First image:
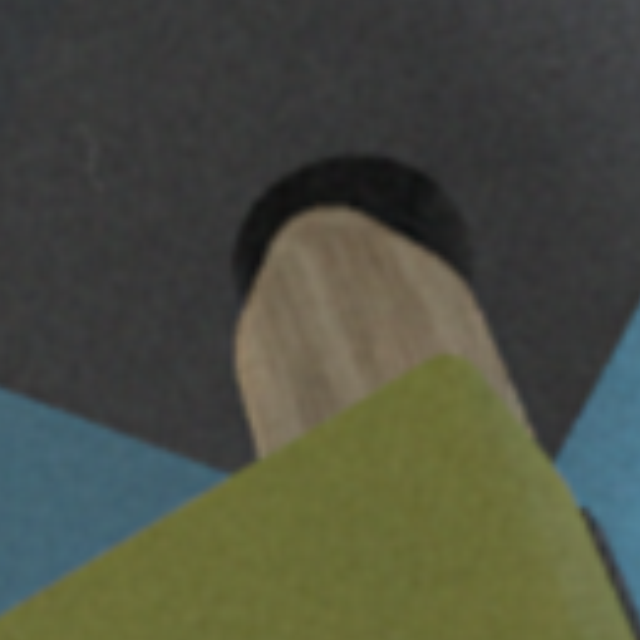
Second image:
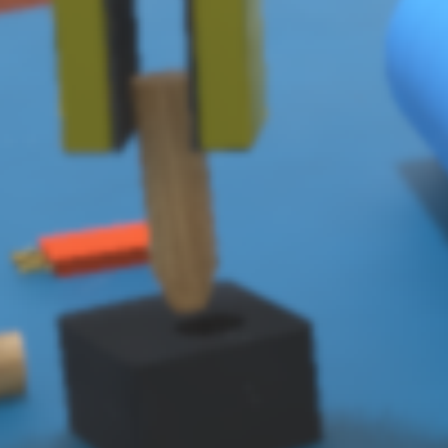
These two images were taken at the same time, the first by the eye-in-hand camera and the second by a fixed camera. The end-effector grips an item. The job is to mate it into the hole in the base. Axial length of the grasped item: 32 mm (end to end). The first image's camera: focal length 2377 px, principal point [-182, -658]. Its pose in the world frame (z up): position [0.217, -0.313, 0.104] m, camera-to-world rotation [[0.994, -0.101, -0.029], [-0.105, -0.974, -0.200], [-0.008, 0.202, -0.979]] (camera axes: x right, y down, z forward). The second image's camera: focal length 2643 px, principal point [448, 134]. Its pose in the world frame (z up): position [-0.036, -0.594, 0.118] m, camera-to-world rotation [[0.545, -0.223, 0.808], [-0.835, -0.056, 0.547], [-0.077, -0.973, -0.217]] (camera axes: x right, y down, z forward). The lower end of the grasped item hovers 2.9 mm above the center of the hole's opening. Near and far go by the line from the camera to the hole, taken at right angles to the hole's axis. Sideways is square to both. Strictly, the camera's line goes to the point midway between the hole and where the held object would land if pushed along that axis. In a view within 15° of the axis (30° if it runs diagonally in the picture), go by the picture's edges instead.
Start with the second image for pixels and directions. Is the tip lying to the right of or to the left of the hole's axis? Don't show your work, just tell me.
left

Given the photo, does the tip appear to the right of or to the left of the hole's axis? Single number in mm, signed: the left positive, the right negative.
+2.5
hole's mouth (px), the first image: [352, 264]
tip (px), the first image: [329, 262]
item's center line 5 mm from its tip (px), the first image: [356, 340]
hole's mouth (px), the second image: [209, 324]
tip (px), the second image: [189, 306]
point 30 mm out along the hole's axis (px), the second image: [187, 110]
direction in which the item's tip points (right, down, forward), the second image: [0.08, 0.97, 0.22]
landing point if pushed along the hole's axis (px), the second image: [191, 326]
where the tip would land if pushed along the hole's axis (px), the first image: [315, 221]

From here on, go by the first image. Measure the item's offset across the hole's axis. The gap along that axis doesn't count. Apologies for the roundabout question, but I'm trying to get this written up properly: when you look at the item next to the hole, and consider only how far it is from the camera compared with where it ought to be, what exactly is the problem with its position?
It's too close to the camera

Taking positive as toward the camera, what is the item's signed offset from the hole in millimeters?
+2.4 mm

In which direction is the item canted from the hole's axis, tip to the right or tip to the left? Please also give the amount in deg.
0 deg

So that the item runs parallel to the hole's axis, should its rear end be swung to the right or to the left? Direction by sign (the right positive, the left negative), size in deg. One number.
0
